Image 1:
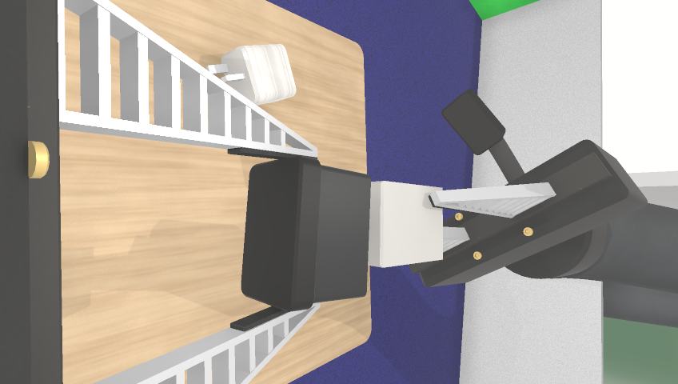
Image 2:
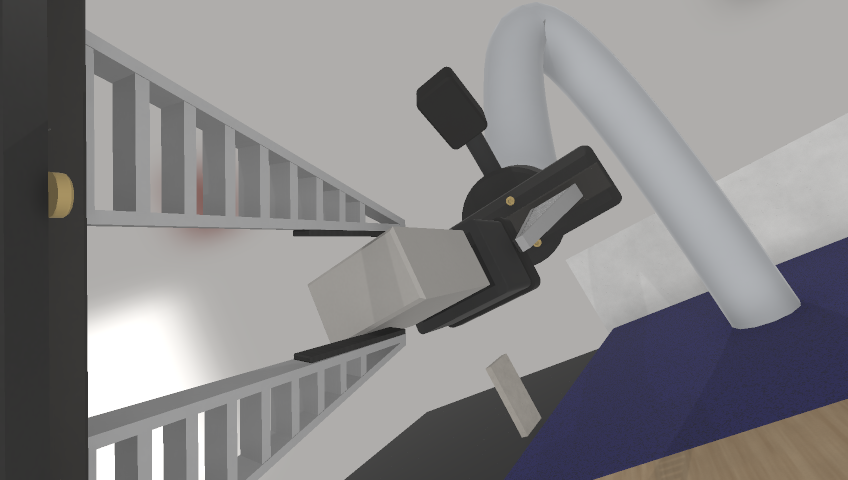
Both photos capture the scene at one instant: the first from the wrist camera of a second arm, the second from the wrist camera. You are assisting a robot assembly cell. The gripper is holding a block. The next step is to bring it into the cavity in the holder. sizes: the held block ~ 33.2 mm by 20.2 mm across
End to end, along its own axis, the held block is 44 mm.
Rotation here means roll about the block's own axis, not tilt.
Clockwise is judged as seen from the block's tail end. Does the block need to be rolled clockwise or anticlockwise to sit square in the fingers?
Clockwise

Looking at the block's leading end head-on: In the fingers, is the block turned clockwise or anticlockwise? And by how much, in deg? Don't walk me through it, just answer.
Clockwise, 29 degrees

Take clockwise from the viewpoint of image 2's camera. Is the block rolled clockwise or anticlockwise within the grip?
Anticlockwise
